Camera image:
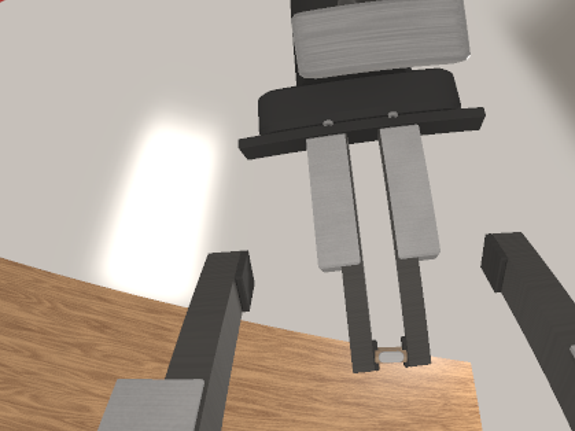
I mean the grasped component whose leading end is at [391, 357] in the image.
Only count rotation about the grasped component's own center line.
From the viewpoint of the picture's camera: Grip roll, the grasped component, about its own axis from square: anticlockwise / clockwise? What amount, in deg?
clockwise, 5.7°
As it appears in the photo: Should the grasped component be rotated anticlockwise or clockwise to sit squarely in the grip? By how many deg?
anticlockwise, 5.7°
